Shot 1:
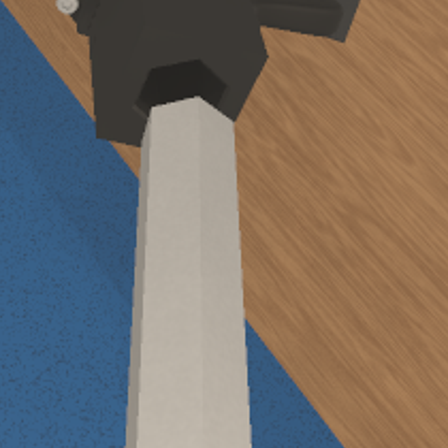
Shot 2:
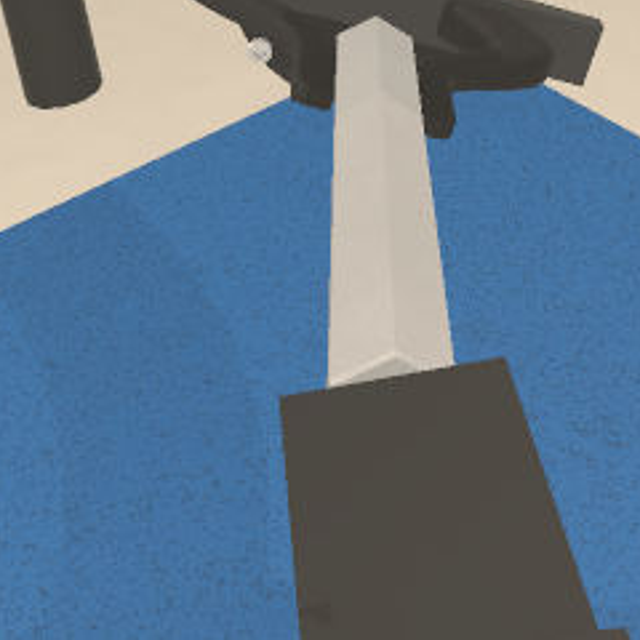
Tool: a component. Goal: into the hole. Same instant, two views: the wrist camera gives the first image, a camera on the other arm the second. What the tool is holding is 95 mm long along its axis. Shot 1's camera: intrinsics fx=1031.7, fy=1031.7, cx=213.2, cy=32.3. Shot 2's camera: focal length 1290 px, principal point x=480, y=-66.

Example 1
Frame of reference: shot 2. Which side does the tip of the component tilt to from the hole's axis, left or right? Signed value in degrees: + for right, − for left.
-5

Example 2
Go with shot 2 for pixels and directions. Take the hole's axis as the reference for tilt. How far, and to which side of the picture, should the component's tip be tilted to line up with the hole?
5° to the right

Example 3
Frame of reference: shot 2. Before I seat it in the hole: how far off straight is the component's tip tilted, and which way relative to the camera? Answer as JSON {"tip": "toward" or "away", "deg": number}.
{"tip": "toward", "deg": 5}

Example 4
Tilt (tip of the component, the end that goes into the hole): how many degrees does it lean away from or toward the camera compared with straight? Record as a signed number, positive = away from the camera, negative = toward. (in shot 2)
-5°

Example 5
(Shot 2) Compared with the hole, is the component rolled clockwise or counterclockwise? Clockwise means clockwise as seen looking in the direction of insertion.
Counterclockwise

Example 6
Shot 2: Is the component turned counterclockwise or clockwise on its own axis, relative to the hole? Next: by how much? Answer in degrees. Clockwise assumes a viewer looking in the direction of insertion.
8° counterclockwise
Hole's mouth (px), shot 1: x=181, y=97
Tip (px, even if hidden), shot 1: x=187, y=130
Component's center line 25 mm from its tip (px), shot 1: x=187, y=257
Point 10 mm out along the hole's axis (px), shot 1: x=189, y=138
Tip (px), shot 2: x=391, y=415
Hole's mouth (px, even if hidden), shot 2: x=402, y=475
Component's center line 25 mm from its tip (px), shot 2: x=384, y=278
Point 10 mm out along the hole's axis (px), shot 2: x=387, y=402
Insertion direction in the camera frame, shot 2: [0.20, 0.34, -0.92]
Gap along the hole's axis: 8.0 mm
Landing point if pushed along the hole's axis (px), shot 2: x=403, y=474
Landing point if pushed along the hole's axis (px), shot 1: x=181, y=97

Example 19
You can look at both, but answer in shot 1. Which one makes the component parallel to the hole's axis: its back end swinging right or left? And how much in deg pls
7° right

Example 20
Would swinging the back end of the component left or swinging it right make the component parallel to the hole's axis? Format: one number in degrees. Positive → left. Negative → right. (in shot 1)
-7

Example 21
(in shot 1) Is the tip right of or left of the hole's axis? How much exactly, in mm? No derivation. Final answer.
0.0 mm
